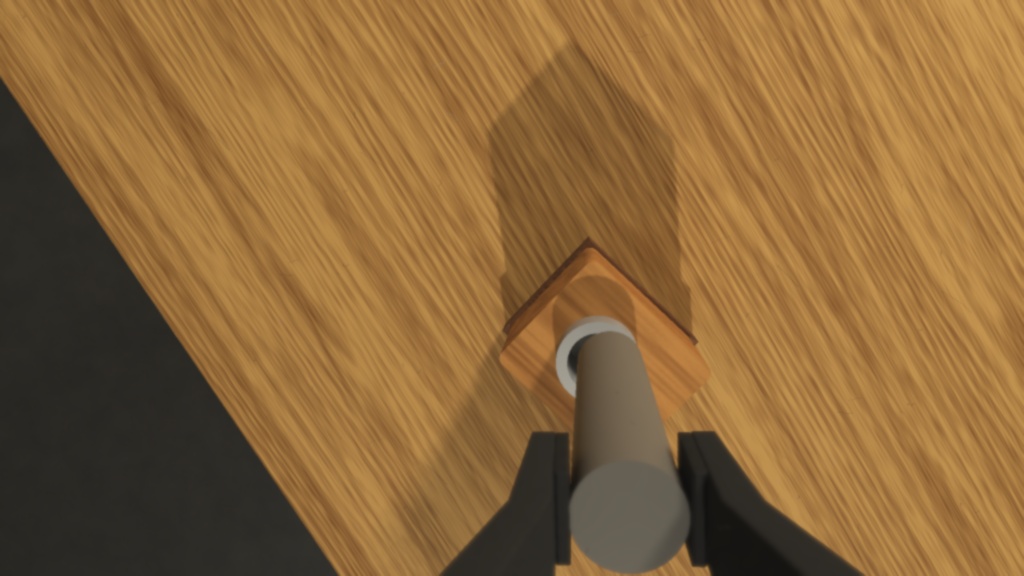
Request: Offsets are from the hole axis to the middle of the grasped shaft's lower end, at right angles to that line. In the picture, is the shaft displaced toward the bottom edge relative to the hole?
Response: No

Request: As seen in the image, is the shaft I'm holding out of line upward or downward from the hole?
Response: upward

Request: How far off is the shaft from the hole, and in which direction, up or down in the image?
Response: 9 mm up

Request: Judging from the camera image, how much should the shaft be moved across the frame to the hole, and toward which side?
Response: 2 mm toward the left

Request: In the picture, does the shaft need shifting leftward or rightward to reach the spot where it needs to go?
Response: It needs shifting leftward.
